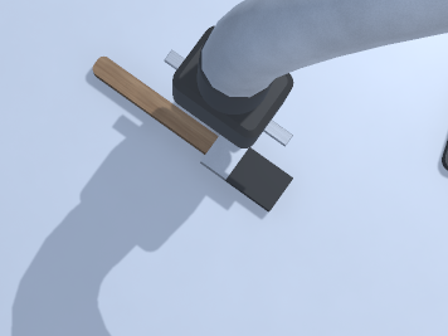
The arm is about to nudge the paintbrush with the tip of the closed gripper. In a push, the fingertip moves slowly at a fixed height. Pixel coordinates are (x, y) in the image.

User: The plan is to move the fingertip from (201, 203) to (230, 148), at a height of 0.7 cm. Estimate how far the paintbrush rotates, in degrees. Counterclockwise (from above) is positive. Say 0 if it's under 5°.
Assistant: 15
